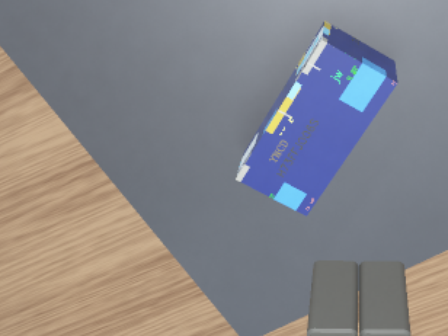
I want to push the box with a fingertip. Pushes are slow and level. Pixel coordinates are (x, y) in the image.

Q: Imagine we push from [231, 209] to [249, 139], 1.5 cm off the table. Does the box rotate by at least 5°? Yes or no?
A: Yes
